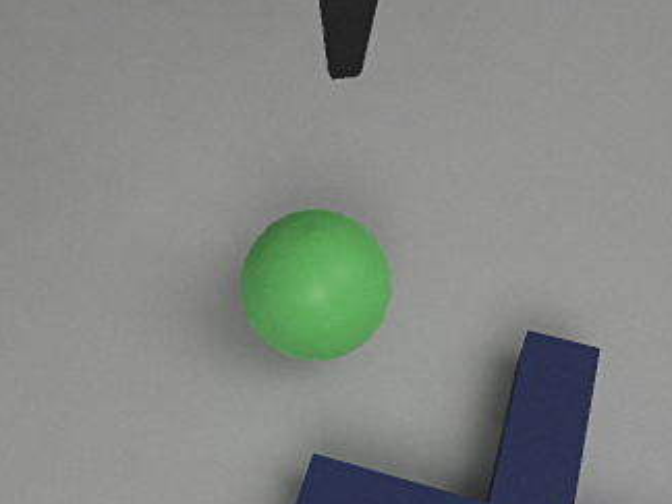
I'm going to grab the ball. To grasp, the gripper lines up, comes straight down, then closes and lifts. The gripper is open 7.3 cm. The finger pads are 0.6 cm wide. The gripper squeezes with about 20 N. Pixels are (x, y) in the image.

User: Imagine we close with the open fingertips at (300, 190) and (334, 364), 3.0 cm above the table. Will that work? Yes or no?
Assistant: Yes
